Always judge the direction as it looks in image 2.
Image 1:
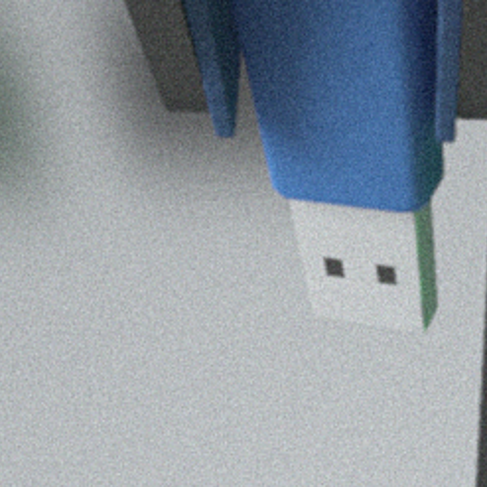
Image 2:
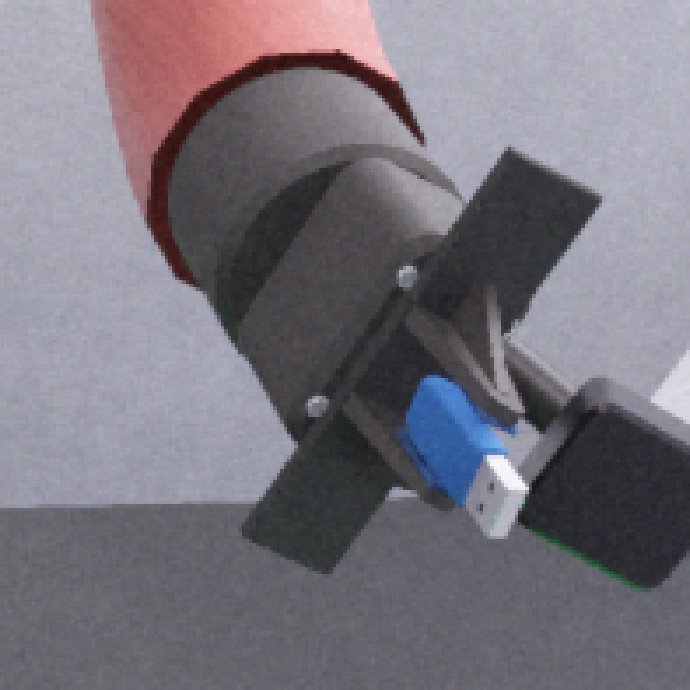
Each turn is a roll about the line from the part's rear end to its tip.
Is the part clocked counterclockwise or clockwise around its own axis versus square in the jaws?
Counterclockwise
